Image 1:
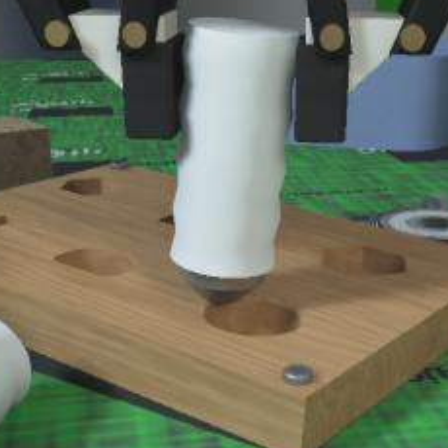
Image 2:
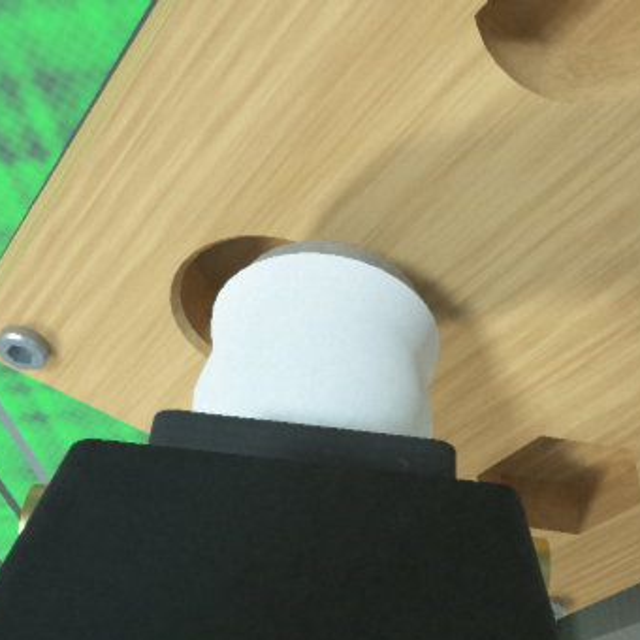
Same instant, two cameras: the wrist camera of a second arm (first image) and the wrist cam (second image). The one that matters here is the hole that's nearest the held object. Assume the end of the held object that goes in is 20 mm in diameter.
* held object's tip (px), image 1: (219, 296)
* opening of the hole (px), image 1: (254, 314)
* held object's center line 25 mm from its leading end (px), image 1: (228, 190)
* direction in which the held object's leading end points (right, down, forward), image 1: [-0.10, 0.85, 0.52]
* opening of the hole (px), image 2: (270, 315)
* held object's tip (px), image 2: (336, 272)
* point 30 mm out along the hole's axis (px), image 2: (233, 528)
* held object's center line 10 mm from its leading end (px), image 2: (325, 342)
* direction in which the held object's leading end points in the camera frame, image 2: [0.09, -0.88, 0.47]
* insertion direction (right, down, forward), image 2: [0.06, -0.85, 0.52]
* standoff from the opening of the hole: 1.0 mm
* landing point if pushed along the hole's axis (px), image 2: (337, 266)
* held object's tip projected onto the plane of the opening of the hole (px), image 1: (219, 300)
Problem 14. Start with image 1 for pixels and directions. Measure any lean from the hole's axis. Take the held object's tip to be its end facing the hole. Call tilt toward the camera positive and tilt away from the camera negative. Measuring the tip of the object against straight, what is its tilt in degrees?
-1.5°
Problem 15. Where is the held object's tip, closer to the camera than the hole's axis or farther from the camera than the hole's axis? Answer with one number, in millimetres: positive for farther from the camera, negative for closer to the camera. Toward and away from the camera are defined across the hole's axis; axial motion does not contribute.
7.8
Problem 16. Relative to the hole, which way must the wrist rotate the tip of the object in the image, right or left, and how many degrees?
Right, 3.0 degrees
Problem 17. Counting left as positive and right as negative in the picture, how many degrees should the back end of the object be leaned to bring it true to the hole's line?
3.0°
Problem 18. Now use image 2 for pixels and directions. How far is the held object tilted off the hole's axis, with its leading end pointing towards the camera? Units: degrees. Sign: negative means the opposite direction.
3.2
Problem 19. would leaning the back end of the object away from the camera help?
no
